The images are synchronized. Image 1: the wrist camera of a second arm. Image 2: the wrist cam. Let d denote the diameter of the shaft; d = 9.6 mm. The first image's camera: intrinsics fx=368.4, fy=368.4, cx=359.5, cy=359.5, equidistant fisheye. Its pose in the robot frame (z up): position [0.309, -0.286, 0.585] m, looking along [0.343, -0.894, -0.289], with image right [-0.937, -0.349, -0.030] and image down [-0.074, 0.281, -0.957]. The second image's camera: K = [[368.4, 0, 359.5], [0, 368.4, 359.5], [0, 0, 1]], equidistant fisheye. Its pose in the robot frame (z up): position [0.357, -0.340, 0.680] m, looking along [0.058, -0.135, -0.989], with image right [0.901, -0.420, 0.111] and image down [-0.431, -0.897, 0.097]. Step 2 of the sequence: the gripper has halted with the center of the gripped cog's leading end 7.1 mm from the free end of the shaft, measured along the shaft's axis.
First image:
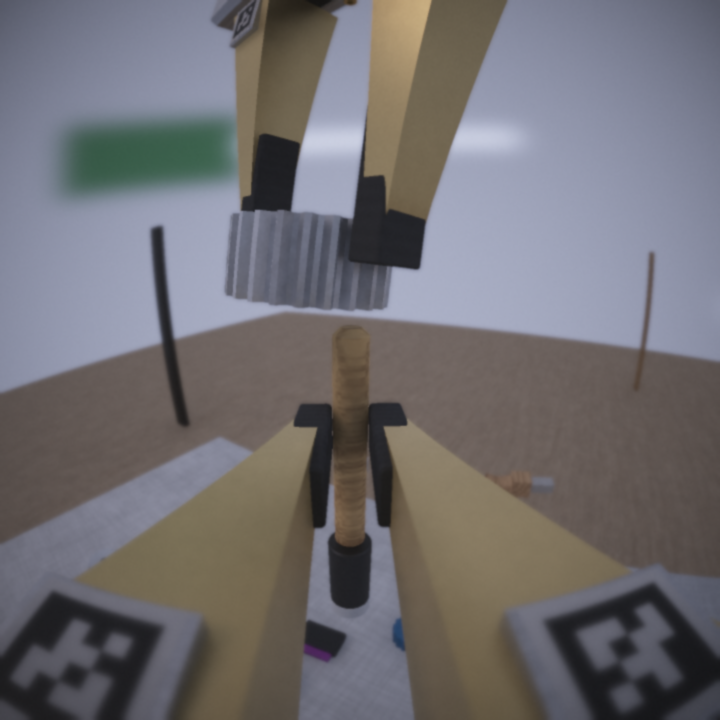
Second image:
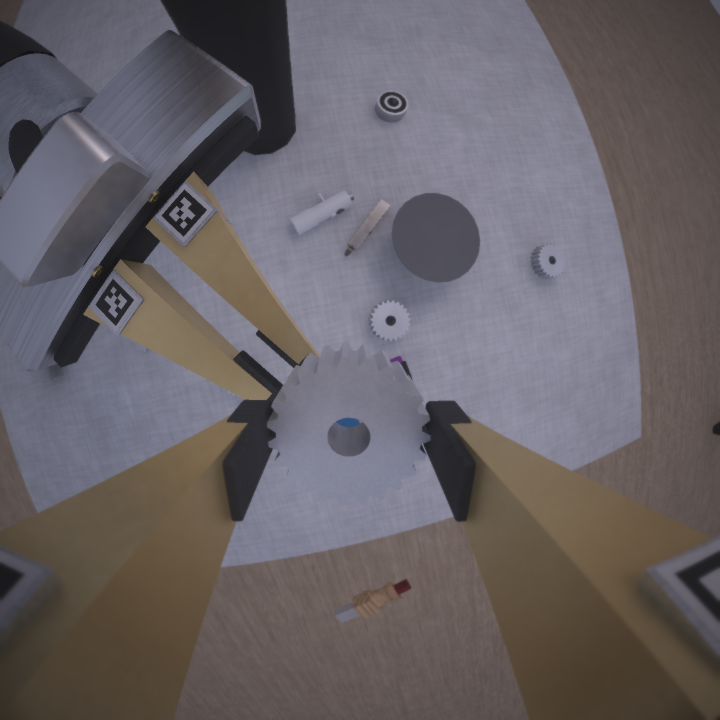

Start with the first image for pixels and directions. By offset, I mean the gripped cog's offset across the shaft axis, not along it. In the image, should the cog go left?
No

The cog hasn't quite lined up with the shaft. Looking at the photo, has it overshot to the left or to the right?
It has overshot to the left.

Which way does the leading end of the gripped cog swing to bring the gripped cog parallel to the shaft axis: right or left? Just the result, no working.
Right

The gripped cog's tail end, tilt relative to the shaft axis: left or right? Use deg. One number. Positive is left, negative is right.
-6

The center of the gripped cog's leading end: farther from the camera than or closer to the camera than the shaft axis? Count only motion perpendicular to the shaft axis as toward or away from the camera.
Farther

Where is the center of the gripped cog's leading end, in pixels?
[306, 297]

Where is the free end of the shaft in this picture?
[351, 327]

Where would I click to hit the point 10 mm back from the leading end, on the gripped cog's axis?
[310, 257]

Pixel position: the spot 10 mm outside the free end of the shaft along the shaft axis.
[351, 286]

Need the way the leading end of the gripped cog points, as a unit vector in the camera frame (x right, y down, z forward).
[-0.12, 0.96, 0.26]

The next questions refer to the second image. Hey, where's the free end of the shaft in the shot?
[318, 426]

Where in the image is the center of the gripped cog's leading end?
[348, 410]

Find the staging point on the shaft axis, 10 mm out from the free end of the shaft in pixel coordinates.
[318, 436]

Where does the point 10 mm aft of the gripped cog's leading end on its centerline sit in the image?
[348, 423]

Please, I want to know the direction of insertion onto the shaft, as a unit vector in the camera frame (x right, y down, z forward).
[-0.09, -0.15, 0.98]

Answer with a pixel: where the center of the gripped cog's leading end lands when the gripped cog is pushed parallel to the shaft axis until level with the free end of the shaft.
[347, 404]

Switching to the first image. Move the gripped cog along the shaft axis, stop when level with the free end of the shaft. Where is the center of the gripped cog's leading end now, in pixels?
[306, 325]

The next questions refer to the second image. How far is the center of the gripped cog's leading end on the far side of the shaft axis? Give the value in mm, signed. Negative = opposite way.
-6.4
